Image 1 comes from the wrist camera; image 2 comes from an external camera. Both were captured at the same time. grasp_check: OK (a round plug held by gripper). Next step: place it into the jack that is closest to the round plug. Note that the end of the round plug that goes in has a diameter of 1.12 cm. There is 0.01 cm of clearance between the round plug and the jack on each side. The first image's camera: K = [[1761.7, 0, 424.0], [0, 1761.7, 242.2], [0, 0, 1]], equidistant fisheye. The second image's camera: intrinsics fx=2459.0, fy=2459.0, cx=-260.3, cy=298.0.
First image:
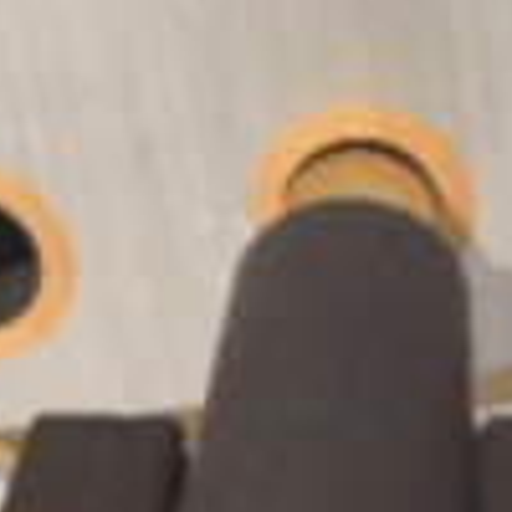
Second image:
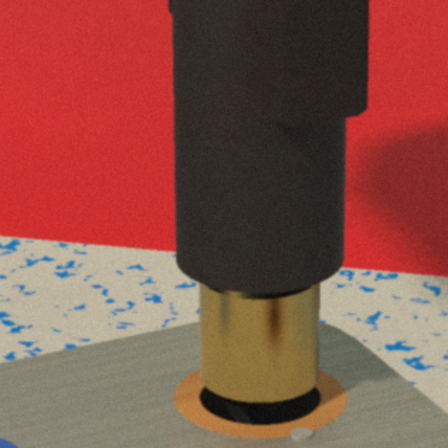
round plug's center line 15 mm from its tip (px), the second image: (259, 248)
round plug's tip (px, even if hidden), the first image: (360, 215)
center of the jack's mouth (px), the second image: (259, 397)
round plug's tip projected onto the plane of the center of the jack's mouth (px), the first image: (360, 210)
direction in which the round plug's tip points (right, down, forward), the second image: [0.09, 0.90, 0.42]
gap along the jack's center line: 0.8 mm
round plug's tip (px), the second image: (259, 390)
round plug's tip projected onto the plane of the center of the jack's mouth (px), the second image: (259, 397)
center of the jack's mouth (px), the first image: (360, 211)
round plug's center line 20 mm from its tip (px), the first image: (346, 352)
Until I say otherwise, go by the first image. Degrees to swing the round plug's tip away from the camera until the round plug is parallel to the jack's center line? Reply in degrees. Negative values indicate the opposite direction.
0
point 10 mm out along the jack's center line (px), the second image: (259, 303)
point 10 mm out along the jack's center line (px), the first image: (355, 274)
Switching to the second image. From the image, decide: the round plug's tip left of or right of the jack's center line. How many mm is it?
0.1 mm left
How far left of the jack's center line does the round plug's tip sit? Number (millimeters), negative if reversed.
0.1
